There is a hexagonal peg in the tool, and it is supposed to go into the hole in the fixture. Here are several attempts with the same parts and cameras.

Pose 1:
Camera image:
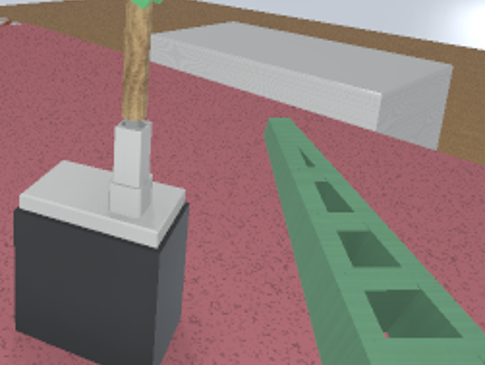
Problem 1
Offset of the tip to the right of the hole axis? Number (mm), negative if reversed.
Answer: 0.0
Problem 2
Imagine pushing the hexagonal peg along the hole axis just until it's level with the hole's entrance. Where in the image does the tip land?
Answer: (133, 124)

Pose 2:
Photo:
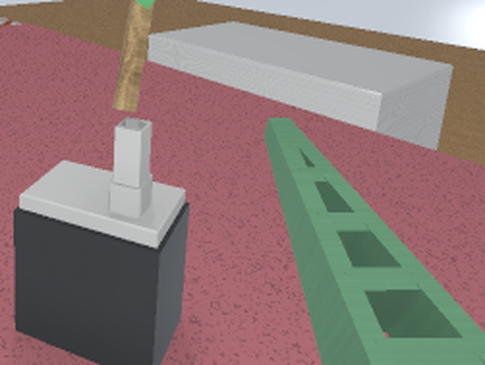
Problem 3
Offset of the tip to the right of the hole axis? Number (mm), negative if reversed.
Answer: -5.4
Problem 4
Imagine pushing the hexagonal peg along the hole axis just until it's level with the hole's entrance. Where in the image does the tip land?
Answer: (123, 117)

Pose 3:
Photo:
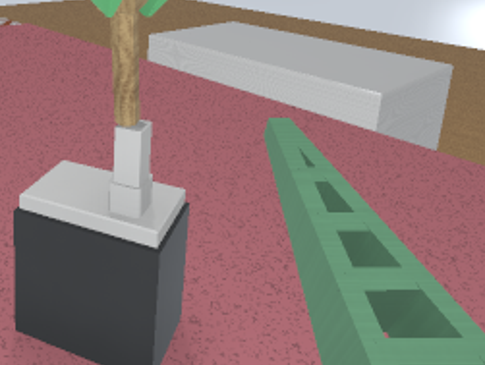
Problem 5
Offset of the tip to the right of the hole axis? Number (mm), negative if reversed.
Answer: -3.4
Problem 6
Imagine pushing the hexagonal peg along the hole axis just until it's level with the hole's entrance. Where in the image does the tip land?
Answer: (127, 124)

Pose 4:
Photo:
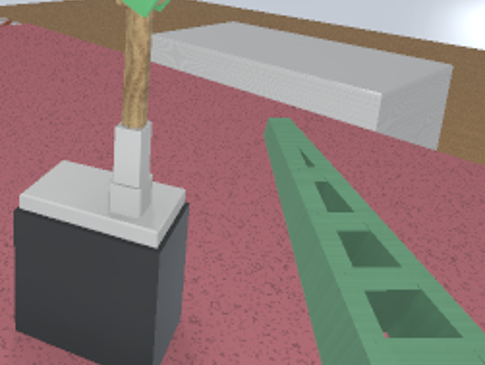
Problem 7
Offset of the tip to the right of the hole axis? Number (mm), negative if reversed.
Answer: 0.2
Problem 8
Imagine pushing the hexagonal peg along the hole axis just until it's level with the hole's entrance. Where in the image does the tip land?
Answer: (134, 124)

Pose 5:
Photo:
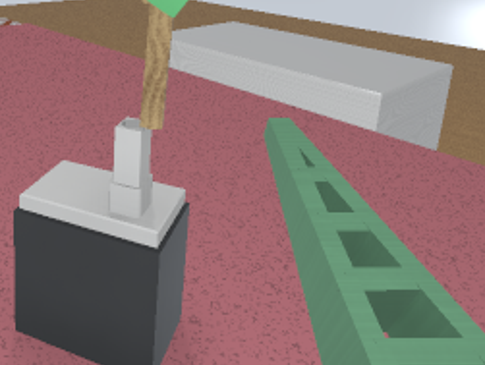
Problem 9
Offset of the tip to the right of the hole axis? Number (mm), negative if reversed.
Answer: 8.9
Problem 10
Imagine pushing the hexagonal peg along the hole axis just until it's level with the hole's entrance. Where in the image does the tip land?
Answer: (151, 127)

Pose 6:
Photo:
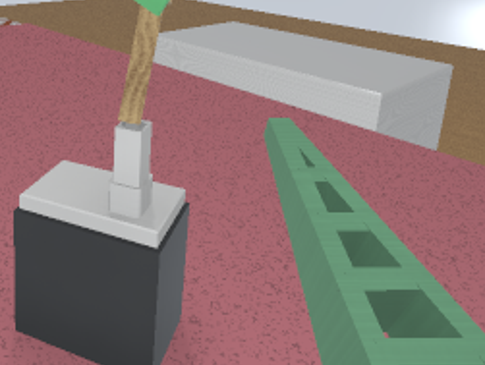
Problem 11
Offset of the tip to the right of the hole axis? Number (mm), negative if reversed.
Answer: -2.2
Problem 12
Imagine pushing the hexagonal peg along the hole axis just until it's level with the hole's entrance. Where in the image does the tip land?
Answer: (129, 127)

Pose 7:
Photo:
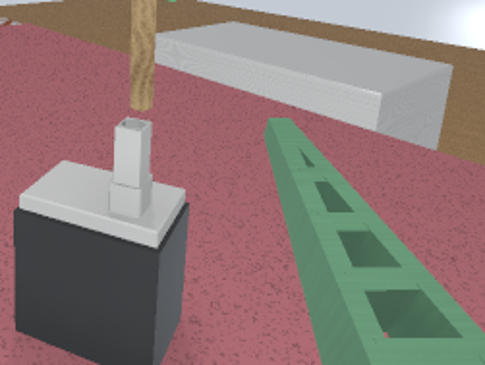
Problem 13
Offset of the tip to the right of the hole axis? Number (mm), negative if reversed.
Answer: 3.3
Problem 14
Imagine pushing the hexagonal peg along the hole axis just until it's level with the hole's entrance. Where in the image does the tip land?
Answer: (140, 125)
